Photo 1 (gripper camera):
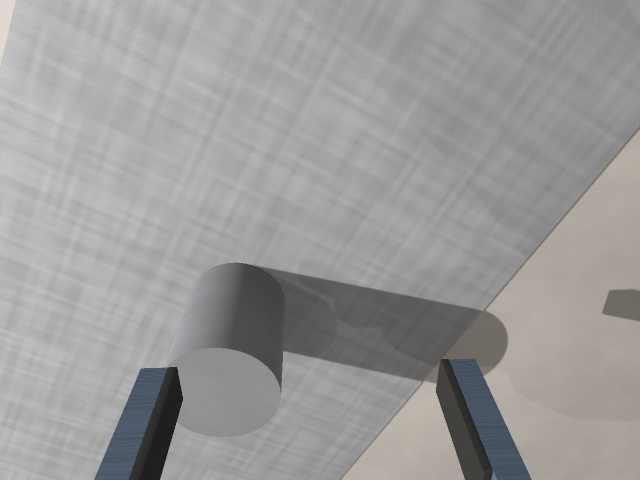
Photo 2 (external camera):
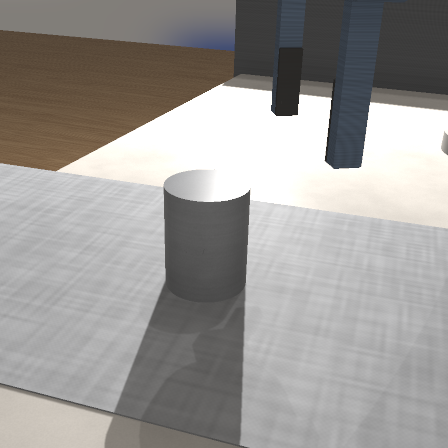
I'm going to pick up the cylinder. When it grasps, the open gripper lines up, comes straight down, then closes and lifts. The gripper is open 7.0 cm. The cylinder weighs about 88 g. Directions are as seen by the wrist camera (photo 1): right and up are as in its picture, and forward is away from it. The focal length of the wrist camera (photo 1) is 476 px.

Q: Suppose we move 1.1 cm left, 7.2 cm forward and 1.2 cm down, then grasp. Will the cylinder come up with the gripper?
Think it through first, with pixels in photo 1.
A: Open fingertips: [205, 359] and [370, 354]
Their height above the table: 3.6 cm
Way in: a finger hits the cylinder at [188, 390].
Answer: No.

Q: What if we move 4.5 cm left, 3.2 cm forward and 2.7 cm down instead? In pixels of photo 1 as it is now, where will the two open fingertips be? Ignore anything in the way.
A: [76, 434] and [284, 428]

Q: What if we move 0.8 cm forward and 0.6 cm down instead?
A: [188, 394] and [430, 387]

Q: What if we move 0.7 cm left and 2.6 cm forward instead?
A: [183, 358] and [397, 351]

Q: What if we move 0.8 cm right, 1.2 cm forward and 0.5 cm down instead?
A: [217, 387] and [452, 380]
